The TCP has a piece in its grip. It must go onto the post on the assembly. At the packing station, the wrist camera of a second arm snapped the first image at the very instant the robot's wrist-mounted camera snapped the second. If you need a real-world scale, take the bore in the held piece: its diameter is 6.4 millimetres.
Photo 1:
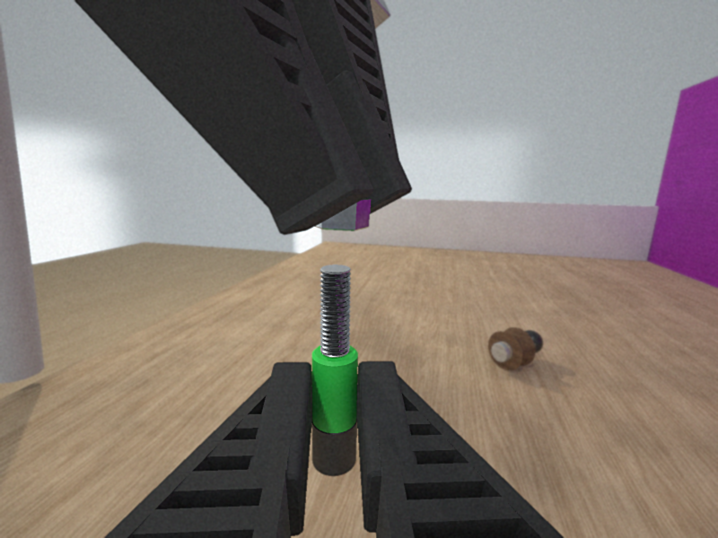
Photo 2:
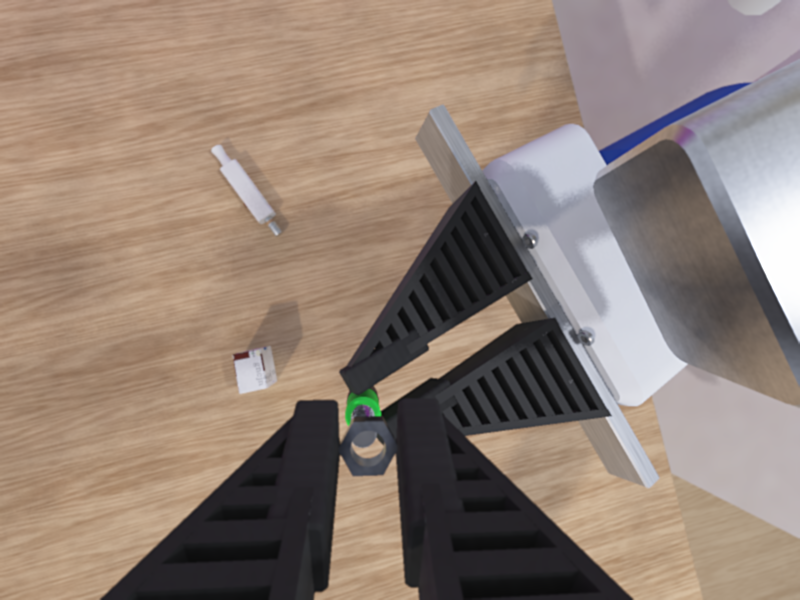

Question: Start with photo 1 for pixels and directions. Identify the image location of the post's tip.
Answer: x=335, y=268
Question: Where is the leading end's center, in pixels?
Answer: x=338, y=226
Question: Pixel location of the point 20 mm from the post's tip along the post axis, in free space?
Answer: x=336, y=157
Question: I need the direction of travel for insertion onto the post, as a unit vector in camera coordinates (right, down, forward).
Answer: [-0.02, 0.97, 0.26]
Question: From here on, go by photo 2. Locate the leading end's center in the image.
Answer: x=368, y=441
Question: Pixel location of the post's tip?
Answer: x=363, y=434
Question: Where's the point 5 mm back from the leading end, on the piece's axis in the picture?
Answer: x=368, y=448
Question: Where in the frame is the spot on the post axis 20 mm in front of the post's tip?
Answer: x=363, y=469
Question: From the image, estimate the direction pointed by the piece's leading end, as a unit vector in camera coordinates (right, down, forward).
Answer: [-0.08, 0.09, 0.99]
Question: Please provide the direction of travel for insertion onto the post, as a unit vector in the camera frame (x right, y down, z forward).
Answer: [-0.10, 0.06, 0.99]
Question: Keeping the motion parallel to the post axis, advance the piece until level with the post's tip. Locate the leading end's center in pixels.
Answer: x=367, y=429
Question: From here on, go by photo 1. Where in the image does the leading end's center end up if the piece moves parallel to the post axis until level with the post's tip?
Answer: x=337, y=270
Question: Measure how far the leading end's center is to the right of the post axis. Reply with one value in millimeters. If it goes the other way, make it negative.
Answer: 0.4
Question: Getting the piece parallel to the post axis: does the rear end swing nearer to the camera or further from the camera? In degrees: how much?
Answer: 0 degrees
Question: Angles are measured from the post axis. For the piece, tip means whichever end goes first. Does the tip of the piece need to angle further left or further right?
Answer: Further right
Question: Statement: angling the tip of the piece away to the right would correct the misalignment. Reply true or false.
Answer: true
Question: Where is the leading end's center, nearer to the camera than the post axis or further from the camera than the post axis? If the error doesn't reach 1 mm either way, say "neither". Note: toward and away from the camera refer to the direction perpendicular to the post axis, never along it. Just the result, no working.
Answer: nearer
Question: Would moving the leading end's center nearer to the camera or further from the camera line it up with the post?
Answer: further
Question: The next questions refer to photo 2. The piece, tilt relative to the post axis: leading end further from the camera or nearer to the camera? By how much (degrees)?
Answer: further, 2 degrees
